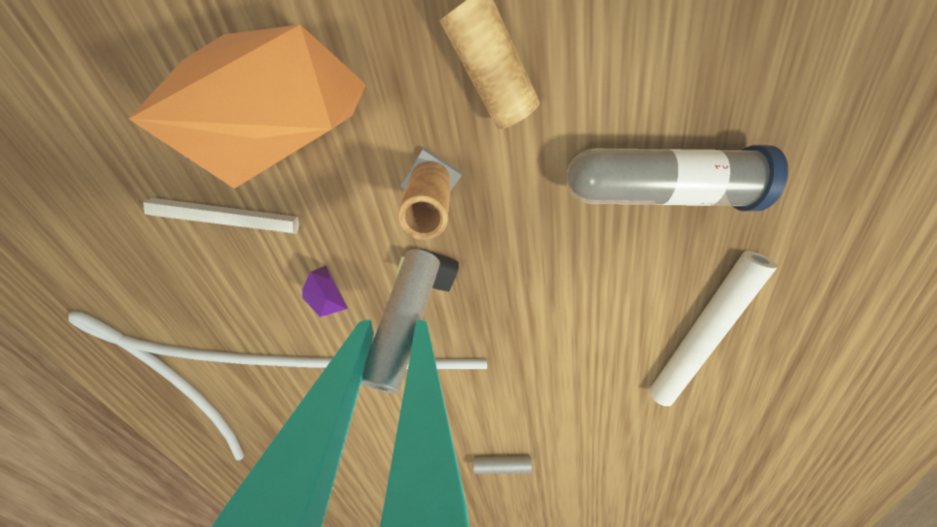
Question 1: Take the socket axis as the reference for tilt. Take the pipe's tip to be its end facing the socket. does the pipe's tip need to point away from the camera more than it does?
yes

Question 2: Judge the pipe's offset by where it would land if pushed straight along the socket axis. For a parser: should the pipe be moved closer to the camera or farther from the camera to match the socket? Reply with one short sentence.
It should be moved closer to the camera.

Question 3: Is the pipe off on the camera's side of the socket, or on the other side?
the other side

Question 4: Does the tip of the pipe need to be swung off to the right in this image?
No.

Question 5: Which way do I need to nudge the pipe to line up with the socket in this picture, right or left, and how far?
Left, 3.3 mm
